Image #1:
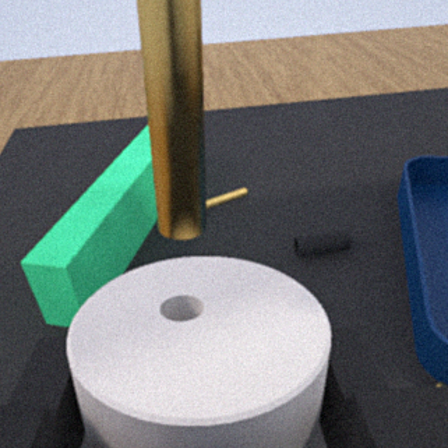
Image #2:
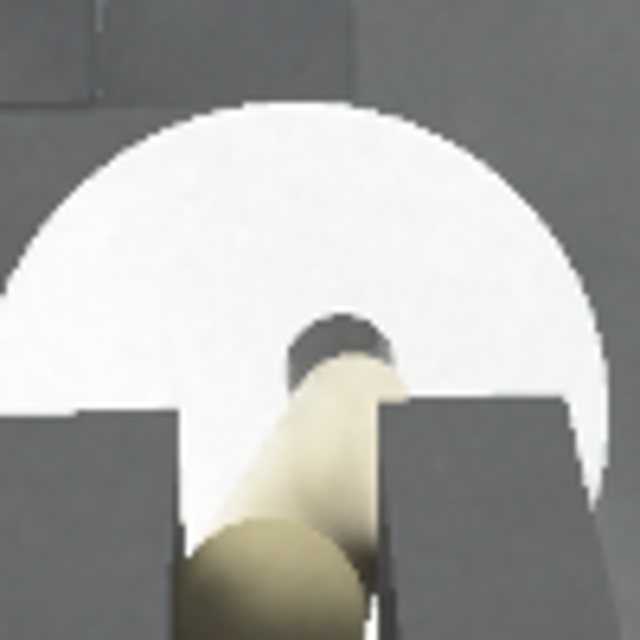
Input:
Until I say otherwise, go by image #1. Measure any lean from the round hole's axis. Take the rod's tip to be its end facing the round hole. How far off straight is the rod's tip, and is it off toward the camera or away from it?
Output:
6.2°, away from the camera
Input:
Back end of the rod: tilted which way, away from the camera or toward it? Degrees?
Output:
Toward the camera, 6.2°
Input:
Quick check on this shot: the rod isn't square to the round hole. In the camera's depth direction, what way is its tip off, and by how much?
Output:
Away from the camera, 6.2°
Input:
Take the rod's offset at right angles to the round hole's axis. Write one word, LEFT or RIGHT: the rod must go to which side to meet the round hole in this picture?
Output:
LEFT
